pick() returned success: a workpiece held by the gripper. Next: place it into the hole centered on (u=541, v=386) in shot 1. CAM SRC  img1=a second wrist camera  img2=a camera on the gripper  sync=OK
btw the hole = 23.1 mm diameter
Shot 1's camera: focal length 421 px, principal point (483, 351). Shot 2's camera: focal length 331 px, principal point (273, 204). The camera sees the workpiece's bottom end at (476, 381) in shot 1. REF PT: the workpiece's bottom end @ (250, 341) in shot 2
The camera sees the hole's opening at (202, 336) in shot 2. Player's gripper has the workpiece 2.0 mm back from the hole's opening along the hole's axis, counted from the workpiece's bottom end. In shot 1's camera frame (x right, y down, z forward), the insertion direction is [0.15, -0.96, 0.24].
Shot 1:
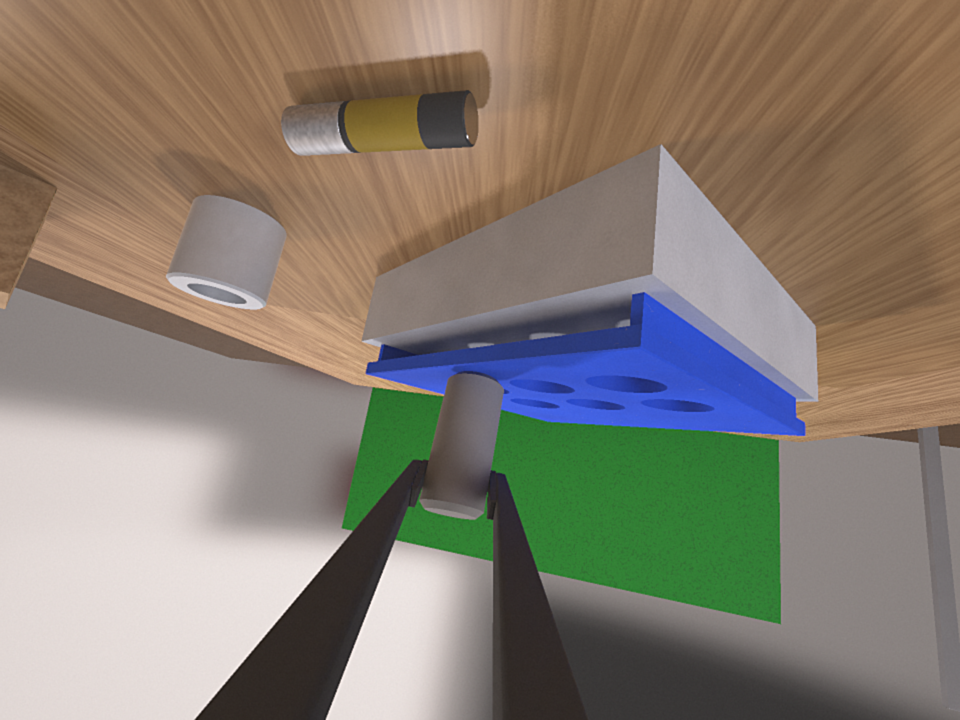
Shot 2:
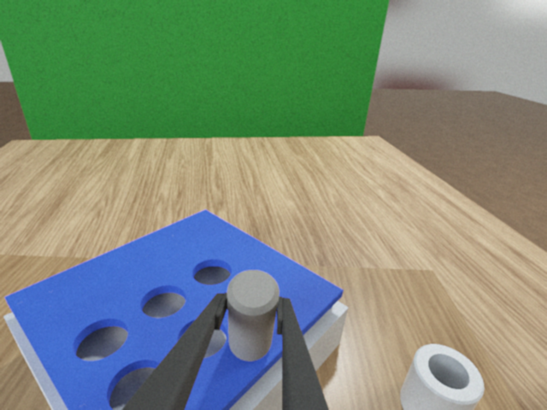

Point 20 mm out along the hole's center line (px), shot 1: (534, 444)
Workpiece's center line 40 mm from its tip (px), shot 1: (452, 500)
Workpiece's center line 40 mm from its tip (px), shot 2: (253, 294)
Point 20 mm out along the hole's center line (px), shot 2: (199, 306)
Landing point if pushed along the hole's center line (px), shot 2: (250, 343)
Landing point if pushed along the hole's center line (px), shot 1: (477, 375)
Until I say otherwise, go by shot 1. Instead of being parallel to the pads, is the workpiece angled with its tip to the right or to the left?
Right
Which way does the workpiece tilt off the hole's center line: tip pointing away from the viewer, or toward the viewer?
Away
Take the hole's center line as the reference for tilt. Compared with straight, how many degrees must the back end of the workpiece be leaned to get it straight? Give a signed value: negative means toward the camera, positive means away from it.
+13°
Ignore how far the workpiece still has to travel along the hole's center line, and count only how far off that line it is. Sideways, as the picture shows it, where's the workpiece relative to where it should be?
Too far left
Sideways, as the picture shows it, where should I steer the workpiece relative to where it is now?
Further right
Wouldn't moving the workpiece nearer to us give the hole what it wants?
No
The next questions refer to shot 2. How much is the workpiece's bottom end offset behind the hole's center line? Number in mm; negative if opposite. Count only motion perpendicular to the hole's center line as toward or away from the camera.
-6
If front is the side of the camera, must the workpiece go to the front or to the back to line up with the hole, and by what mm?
To the back, 6 mm.
